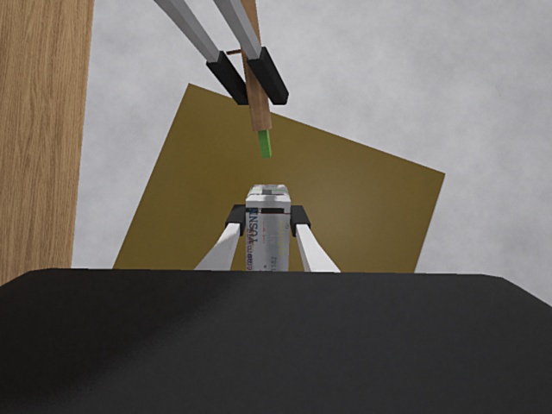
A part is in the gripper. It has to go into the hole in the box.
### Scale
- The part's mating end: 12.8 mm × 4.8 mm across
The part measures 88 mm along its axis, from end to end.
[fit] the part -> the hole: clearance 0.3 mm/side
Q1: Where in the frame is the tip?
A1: (266, 156)
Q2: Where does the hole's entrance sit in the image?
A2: (266, 191)
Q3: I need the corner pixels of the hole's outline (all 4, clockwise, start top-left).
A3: (262, 189), (271, 189), (271, 194), (261, 194)
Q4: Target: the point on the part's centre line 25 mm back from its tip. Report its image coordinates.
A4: (260, 111)
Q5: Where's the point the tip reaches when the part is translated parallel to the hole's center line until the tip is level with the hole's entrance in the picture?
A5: (266, 187)
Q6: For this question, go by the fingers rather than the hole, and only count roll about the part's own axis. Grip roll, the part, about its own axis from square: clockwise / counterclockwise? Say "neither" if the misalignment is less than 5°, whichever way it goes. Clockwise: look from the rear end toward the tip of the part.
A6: counterclockwise
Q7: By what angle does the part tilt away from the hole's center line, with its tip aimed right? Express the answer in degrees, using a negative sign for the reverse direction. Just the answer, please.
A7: 9
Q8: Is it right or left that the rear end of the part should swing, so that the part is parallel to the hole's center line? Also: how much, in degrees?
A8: 9° right
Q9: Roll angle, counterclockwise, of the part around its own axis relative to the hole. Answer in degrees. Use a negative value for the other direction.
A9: -4
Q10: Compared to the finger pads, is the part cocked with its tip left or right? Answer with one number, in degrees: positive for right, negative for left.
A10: 8
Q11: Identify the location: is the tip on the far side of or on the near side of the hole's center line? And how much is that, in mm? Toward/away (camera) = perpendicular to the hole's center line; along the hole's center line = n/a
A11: Unclear from this view: probably between 6.0 mm to the far side and 19.0 mm to the far side. I'd look again from closer, or from another side.
